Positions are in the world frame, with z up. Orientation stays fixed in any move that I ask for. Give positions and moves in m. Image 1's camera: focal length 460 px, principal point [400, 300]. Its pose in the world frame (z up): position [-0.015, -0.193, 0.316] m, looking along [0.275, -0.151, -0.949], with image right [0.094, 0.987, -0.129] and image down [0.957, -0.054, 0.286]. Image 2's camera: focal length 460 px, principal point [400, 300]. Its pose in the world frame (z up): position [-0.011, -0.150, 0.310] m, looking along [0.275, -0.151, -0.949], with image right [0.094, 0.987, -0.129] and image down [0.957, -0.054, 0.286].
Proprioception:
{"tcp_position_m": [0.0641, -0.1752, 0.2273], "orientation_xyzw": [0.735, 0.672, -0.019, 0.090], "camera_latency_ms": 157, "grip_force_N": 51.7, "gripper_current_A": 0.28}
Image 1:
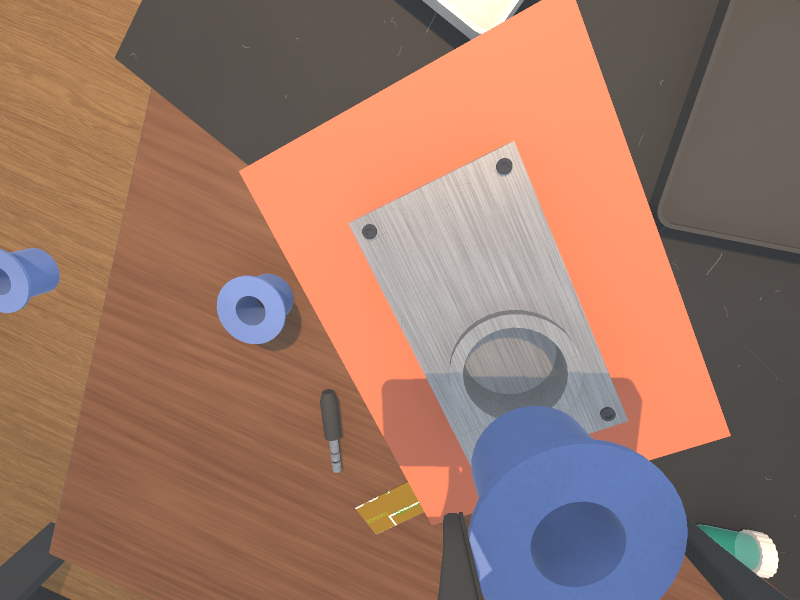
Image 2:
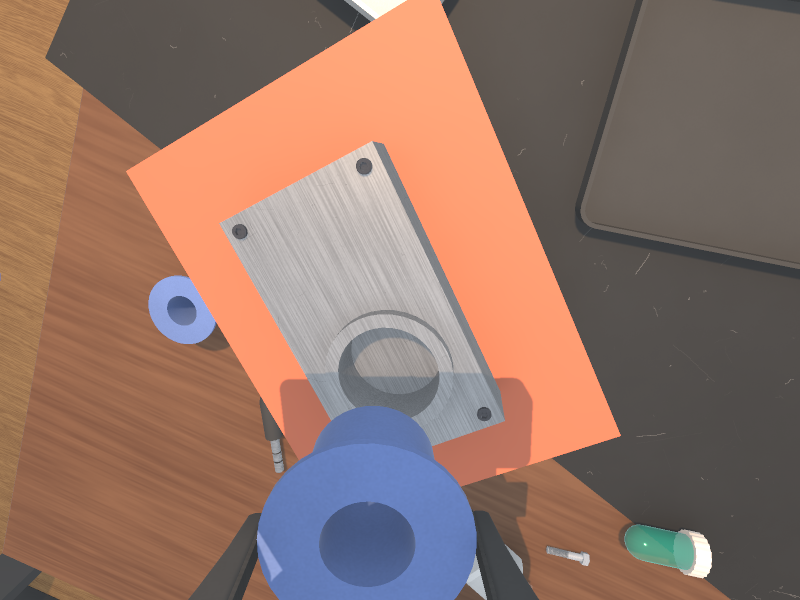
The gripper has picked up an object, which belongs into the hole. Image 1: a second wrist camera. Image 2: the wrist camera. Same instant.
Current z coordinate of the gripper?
0.2273 m
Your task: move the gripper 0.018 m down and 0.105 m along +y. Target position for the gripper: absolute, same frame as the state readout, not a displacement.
[0.0641, -0.0702, 0.2093]
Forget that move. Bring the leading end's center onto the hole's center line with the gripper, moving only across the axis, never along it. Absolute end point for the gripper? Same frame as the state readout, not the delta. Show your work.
Now at [0.0641, -0.1752, 0.2273]
Move by [-0.0086, -0.0007, 0.0000]
x: 0.0641 - 0.0086 = 0.0555
y: -0.1752 - 0.0007 = -0.1759
z: 0.2273 + 0.0000 = 0.2273
=> [0.0555, -0.1759, 0.2273]
